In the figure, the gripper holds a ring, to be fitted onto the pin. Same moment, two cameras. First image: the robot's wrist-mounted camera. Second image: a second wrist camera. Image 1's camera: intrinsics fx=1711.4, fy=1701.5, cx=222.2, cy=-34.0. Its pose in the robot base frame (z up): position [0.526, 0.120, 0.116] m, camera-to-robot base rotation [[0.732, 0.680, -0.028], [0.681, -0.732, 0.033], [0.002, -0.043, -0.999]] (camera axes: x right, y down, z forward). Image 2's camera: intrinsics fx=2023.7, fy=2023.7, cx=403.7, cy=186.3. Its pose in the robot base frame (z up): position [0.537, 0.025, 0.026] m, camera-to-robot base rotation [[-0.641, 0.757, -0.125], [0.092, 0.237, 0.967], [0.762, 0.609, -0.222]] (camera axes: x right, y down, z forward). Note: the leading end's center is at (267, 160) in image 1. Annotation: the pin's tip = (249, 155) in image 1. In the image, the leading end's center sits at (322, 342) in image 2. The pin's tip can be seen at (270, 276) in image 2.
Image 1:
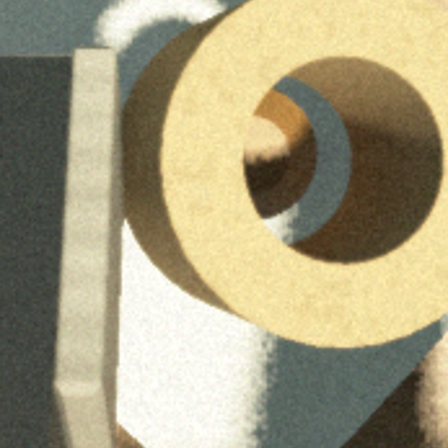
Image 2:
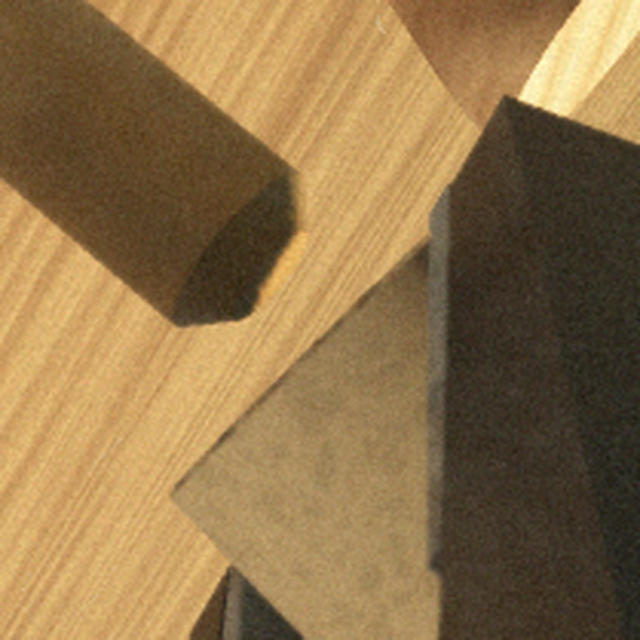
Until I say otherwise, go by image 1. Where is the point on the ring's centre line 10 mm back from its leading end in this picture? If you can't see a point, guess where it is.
(305, 159)
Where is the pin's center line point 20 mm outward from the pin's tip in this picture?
(256, 180)
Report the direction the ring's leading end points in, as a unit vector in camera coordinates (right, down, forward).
[-0.20, 0.11, 0.97]
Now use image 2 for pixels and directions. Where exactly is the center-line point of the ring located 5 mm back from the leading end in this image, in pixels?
(399, 420)
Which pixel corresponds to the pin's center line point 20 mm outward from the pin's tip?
(613, 560)
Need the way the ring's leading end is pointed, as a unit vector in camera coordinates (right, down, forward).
[-0.70, -0.71, 0.05]
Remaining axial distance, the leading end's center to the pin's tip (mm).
3.7 mm
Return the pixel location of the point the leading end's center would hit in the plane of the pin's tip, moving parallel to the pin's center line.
(262, 292)
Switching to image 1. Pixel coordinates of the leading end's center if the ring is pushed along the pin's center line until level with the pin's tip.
(265, 156)
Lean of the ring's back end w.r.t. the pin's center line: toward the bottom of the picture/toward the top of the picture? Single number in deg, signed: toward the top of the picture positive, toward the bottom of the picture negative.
4
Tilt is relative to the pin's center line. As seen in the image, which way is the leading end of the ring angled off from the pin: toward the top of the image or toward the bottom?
bottom
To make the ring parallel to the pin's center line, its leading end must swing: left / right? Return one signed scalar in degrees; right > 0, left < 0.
11
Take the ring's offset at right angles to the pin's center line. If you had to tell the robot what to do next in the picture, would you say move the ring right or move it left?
I'd say move it left.
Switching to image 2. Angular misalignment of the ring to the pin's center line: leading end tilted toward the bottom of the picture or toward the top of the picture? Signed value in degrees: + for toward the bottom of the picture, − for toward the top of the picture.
-6
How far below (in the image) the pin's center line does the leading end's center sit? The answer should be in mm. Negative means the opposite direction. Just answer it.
0.8
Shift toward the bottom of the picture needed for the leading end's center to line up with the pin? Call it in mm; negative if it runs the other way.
-0.8
